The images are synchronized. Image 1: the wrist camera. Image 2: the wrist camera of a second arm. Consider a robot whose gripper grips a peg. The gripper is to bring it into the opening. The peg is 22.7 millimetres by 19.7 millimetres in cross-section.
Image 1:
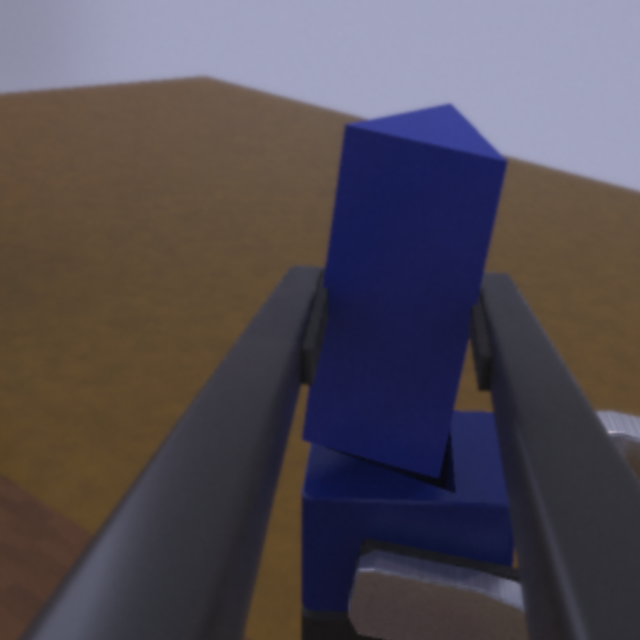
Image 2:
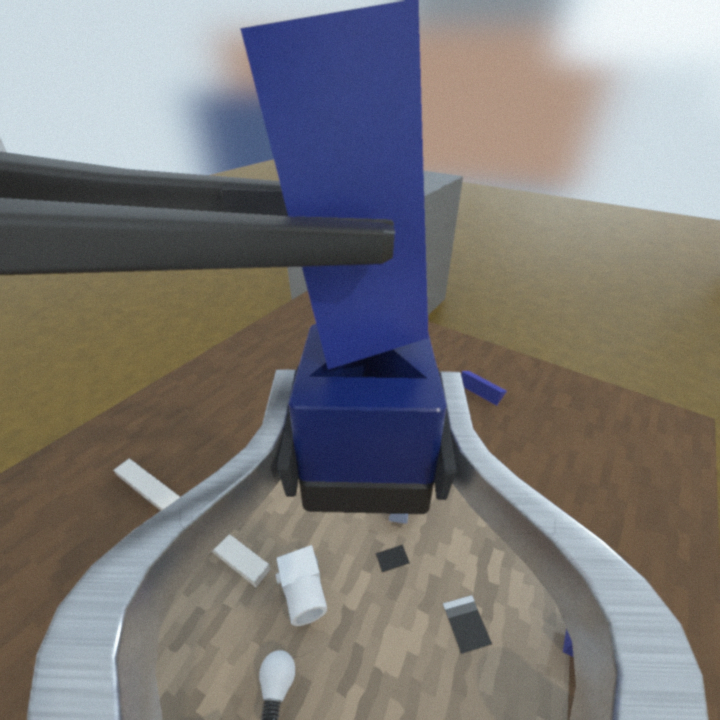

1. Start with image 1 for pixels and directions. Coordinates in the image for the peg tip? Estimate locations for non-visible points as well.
(379, 435)

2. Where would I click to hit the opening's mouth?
(410, 450)

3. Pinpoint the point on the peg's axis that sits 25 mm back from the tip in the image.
(402, 304)

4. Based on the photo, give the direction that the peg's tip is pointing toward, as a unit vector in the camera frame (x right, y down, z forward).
[-0.15, 0.89, 0.42]

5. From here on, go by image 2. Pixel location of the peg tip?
(369, 336)

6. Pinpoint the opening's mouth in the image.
(367, 358)

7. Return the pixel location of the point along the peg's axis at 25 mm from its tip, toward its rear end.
(352, 228)

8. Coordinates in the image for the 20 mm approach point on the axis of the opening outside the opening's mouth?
(369, 269)

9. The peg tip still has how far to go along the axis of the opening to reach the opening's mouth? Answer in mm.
2.5 mm

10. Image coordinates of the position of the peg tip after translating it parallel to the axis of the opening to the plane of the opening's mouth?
(369, 346)

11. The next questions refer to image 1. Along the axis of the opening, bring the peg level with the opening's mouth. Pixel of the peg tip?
(379, 448)

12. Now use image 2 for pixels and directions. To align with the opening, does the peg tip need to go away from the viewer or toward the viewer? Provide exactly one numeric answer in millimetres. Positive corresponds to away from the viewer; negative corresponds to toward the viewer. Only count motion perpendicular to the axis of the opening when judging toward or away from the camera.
-5.2

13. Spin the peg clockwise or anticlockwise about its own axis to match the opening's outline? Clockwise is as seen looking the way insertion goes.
clockwise

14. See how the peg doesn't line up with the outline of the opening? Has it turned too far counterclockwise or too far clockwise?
counterclockwise

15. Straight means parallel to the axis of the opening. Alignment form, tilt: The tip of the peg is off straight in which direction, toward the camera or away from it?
The tip is off straight by 7° away from the camera.

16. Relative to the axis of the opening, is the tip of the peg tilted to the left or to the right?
right

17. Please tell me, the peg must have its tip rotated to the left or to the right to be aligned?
To the left.

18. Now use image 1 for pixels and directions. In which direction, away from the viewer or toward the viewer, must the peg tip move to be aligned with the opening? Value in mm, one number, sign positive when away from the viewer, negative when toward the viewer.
-0.3
